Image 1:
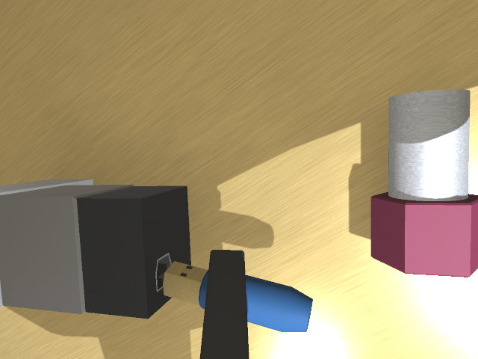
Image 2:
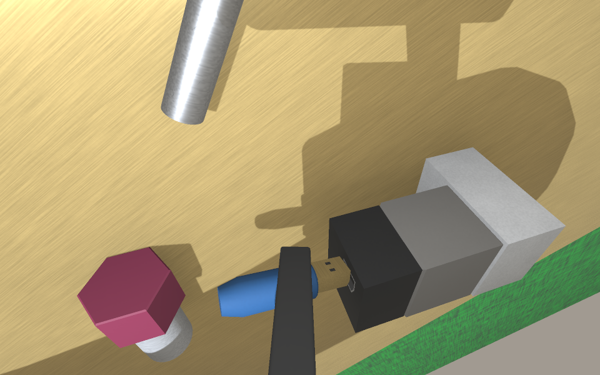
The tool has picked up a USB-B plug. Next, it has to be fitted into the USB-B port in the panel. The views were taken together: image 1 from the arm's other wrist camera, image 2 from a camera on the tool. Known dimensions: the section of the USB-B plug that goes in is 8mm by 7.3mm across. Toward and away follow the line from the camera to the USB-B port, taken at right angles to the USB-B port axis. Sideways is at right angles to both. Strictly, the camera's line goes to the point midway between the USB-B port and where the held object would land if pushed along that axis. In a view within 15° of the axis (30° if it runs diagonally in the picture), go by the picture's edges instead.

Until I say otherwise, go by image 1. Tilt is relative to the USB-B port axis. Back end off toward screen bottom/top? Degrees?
Toward screen bottom, 10°
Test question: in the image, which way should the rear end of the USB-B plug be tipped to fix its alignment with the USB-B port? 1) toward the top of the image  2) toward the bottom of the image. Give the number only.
1
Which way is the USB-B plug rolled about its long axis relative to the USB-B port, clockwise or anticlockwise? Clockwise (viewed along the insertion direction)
anticlockwise
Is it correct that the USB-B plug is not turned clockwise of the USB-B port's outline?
Yes
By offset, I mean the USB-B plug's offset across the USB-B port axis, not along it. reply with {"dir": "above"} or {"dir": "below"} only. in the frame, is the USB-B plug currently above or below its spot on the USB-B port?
{"dir": "below"}
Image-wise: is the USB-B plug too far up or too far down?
Too far down
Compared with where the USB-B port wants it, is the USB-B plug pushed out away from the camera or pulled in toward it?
Pushed out
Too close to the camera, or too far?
Too far.
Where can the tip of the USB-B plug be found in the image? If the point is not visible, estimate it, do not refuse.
(169, 276)
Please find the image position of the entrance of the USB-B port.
(164, 271)
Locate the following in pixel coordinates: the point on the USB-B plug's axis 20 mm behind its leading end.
(232, 294)
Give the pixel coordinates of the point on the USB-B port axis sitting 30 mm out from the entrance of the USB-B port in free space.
(264, 277)
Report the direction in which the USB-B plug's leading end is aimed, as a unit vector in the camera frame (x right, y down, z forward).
[-0.94, -0.17, 0.29]
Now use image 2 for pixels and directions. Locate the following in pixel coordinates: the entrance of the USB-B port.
(348, 277)
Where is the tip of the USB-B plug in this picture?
(344, 271)
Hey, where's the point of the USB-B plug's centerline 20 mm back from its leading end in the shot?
(288, 285)
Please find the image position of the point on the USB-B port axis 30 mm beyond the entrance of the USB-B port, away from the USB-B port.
(262, 303)
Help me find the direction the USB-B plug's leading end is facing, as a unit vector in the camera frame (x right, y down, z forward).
[0.93, -0.12, 0.34]
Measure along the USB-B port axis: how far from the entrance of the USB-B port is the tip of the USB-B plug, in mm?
1 mm
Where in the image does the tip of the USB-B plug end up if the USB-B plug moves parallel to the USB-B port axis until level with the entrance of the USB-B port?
(347, 270)
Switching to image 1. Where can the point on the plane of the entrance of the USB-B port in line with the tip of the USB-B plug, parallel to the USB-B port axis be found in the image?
(166, 276)
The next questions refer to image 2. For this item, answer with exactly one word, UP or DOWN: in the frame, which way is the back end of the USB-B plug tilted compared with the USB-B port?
UP
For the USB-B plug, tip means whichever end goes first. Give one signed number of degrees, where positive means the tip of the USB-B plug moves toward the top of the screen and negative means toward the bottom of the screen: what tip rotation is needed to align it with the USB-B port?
3
